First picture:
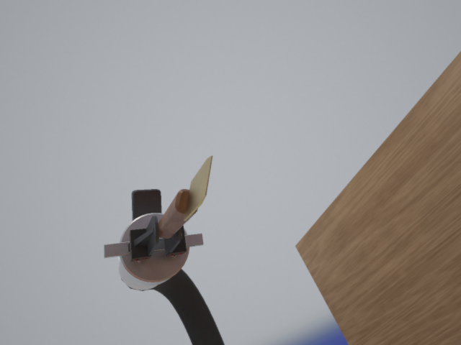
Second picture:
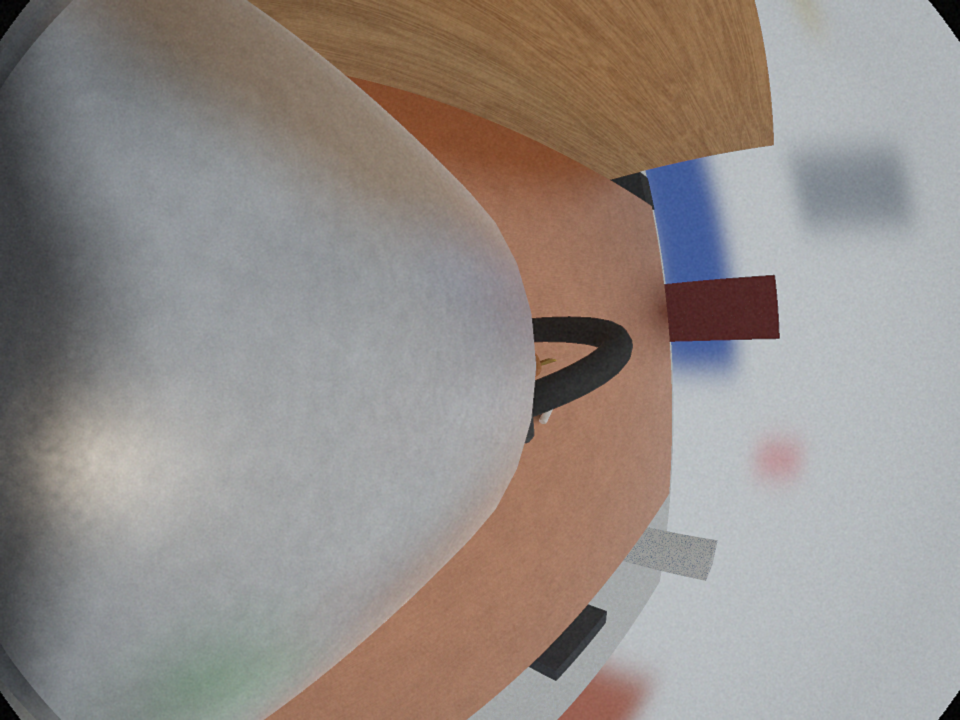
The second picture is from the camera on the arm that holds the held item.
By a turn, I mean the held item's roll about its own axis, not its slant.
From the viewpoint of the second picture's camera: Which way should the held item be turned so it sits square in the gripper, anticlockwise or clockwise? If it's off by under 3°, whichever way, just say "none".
clockwise
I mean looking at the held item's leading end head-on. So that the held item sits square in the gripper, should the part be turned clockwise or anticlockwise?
anticlockwise
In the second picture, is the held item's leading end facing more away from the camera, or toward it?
away
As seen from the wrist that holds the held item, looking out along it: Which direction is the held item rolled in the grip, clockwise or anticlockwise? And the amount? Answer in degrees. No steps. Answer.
anticlockwise, 17°
